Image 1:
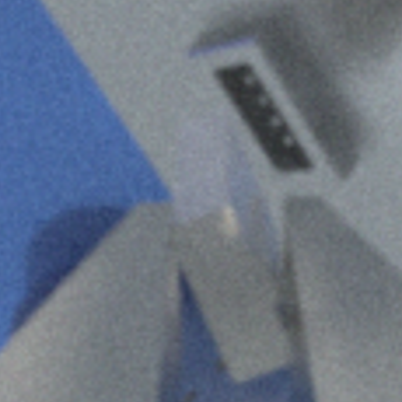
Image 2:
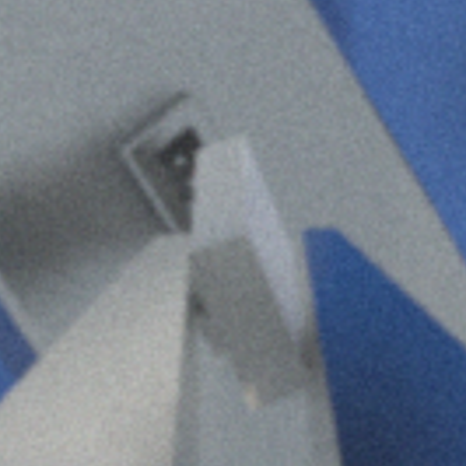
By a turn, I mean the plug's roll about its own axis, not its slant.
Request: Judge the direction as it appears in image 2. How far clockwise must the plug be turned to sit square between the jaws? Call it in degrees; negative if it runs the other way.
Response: 19.4

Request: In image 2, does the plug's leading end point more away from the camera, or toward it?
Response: Away

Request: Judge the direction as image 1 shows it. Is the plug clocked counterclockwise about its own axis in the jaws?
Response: Yes
